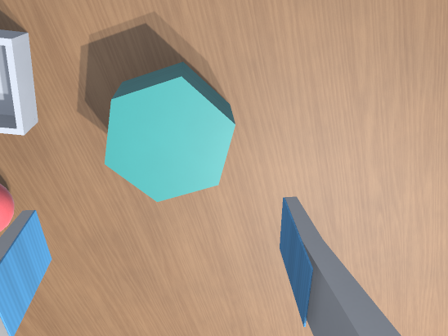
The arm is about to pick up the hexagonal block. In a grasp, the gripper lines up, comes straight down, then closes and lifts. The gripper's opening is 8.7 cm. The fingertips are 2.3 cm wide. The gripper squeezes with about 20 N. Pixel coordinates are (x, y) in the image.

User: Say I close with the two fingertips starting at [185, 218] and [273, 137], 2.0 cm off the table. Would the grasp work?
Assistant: No
